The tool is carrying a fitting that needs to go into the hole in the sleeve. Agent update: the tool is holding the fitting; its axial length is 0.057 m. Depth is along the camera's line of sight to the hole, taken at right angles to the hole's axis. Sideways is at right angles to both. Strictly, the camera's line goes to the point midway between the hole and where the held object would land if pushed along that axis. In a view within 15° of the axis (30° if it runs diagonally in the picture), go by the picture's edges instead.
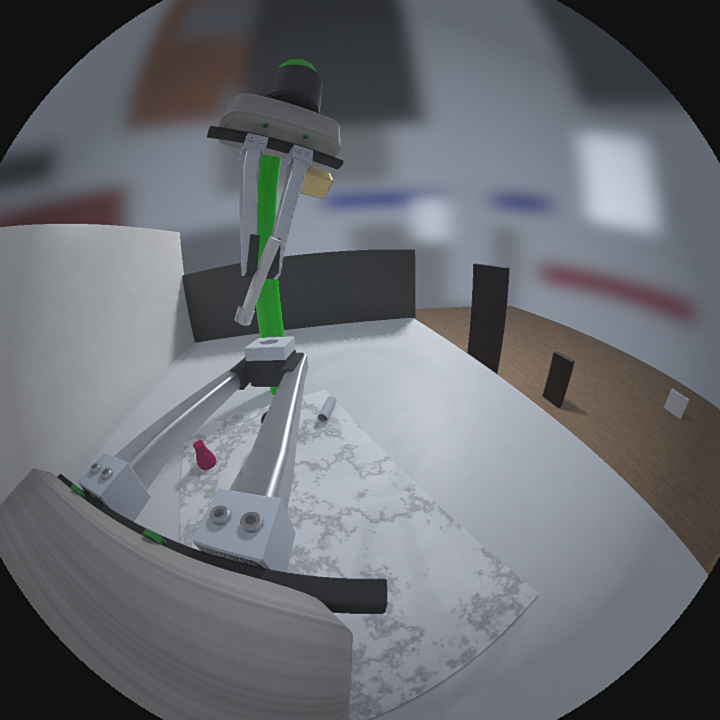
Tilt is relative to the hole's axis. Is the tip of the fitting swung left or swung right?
It's swung left.
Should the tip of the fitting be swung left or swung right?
It should be swung right.
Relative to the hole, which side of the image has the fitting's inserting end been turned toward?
Left
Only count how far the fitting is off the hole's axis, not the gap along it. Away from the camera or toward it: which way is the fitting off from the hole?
away
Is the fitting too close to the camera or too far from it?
Too far
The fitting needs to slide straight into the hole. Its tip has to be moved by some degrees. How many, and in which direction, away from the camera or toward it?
15.7 degrees, toward the camera.
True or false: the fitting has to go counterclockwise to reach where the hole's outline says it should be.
False.
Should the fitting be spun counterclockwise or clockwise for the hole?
Clockwise
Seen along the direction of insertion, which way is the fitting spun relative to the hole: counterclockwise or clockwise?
It's spun counterclockwise.
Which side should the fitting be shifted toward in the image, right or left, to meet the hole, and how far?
Right, 14.4 mm
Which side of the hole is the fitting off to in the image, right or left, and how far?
Left, 14.4 mm
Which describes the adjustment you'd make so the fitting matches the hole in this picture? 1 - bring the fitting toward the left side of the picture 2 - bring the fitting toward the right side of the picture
2
